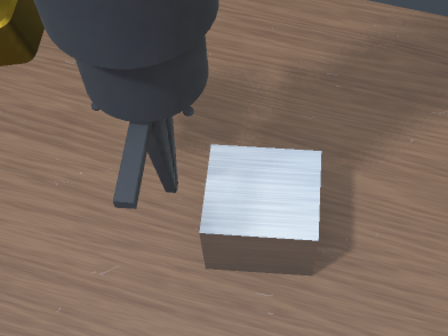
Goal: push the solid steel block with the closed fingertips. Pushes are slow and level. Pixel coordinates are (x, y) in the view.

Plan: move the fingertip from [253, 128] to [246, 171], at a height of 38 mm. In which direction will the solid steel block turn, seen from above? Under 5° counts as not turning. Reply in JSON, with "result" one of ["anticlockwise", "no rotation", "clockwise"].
{"result": "anticlockwise"}
